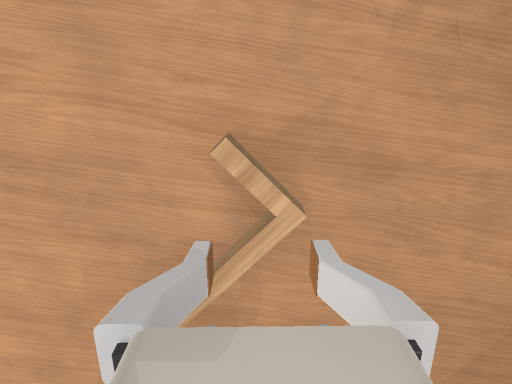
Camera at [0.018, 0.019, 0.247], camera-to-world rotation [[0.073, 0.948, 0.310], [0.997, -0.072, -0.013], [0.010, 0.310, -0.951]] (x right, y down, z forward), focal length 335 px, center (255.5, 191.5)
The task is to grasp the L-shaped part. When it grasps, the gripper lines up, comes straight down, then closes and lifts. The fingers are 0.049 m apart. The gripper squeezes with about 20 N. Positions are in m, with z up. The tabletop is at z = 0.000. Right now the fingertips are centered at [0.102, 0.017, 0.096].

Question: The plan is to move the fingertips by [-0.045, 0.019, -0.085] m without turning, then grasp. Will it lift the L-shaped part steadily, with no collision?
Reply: No.

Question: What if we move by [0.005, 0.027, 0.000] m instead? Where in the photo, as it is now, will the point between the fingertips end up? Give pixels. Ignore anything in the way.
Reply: [314, 263]

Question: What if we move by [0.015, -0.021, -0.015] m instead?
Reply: [226, 270]

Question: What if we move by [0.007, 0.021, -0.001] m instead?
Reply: [303, 265]

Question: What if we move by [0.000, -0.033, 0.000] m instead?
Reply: [196, 262]
